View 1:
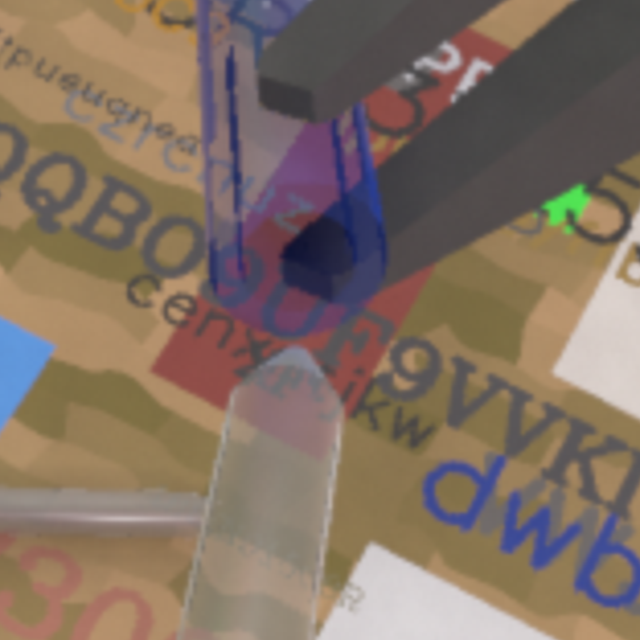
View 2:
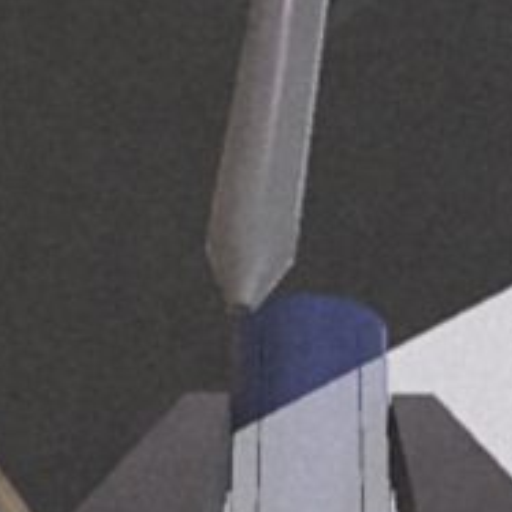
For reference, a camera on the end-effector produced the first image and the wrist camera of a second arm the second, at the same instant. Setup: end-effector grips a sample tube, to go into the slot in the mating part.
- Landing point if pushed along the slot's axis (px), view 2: (239, 340)
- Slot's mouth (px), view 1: (297, 261)
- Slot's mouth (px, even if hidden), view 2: (310, 334)
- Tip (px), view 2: (240, 309)
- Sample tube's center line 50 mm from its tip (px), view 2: (283, 45)
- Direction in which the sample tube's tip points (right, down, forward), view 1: [0.15, -0.67, 0.73]
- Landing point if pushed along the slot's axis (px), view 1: (293, 332)
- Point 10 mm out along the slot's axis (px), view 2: (310, 263)
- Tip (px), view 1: (295, 358)
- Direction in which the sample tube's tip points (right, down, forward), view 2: [-0.09, 0.76, -0.64]
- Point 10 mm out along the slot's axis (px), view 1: (303, 322)
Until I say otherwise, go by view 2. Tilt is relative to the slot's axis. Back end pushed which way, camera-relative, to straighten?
Toward the camera.
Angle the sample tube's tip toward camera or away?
away
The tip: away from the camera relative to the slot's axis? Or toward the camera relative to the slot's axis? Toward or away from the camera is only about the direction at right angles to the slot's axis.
Away
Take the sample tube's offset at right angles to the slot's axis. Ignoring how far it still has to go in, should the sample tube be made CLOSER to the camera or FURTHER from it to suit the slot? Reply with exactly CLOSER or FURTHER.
CLOSER
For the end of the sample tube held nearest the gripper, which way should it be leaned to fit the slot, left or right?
left
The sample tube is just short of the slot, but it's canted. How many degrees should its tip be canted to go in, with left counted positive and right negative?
-5°
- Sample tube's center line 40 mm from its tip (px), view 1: (249, 617)
